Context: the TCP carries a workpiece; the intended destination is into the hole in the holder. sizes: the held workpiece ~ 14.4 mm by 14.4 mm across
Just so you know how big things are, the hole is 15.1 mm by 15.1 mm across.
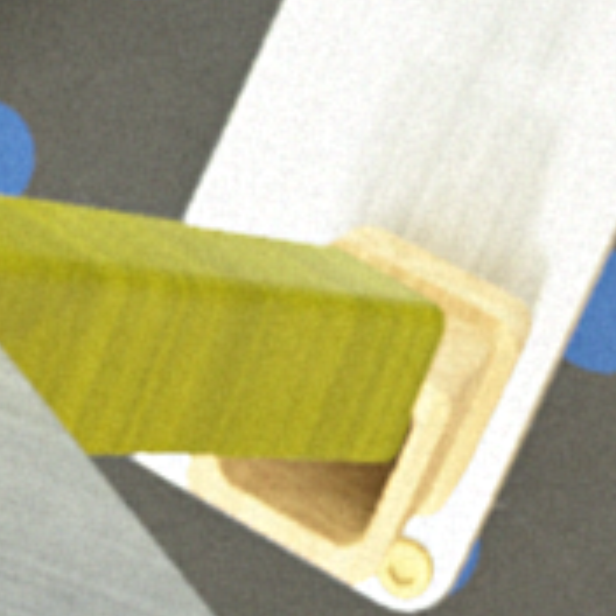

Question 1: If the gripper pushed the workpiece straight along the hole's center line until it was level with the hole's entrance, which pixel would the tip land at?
(382, 328)
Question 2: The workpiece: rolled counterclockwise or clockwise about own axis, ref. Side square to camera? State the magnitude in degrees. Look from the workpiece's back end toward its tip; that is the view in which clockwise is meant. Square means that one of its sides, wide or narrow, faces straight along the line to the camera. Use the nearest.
23° clockwise
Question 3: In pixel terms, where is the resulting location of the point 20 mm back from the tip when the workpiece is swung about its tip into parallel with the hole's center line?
(308, 391)
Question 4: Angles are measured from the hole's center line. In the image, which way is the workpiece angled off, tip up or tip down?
Tip down
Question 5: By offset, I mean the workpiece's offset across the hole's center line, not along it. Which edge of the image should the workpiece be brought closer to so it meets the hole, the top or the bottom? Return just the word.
bottom
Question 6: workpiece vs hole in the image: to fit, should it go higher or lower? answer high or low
low
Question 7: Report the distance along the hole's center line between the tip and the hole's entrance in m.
0.013 m
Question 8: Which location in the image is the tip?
(355, 351)
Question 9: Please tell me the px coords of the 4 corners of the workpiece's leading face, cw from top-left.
(322, 237), (453, 311), (389, 471), (262, 388)
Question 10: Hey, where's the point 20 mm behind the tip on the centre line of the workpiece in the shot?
(216, 338)
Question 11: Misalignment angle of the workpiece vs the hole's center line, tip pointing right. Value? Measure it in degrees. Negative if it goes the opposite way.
22
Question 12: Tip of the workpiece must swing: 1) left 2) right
1
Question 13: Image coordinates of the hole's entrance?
(314, 441)
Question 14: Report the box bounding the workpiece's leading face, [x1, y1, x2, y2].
[262, 237, 453, 471]
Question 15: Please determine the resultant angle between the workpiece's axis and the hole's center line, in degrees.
25
